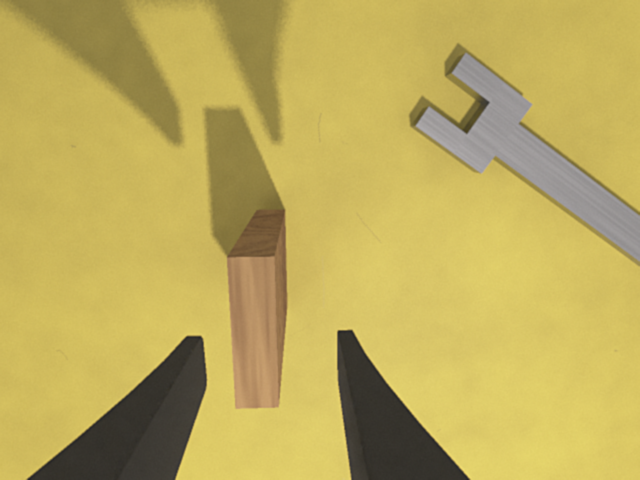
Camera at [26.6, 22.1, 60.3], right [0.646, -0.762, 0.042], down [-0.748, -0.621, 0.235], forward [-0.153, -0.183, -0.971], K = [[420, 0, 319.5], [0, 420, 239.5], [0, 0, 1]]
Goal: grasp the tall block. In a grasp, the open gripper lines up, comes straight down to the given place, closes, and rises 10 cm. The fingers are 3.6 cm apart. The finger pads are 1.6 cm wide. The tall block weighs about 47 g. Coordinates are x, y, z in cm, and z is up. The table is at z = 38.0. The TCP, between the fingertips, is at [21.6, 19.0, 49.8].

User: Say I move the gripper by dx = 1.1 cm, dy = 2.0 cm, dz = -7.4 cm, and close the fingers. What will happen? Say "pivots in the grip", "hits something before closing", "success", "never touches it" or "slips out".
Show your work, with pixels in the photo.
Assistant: Open fingertips: [222, 228] and [305, 225]
Their height above the table: 4.3 cm
Way in: clear.
The fingers overlap it by 4.9 cm from their tips.
Width at the pads: 1.4 cm
Once gripped, the pads press on it head-on.
Weight: about 47 g
Center of mass: [265, 288], 2.5 cm horizontally from the middle of where it's gripped
The pads can hold that.
Answer: success

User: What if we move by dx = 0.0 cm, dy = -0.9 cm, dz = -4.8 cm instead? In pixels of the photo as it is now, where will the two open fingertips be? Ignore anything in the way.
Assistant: [251, 309] and [343, 305]

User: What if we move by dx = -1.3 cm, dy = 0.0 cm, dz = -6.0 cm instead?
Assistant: [219, 307] and [305, 304]

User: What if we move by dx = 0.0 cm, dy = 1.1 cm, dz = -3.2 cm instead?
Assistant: [200, 294] and [306, 291]

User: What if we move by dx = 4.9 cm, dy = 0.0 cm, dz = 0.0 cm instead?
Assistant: [320, 225] and [459, 221]

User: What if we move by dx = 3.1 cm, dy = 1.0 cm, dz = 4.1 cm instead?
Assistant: [214, 317] and [435, 309]

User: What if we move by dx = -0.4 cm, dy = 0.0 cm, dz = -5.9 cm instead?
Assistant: [232, 292] and [319, 289]

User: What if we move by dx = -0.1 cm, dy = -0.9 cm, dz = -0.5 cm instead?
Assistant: [232, 370] and [356, 365]

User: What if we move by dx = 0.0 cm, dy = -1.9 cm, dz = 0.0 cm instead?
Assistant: [261, 399] and [388, 393]
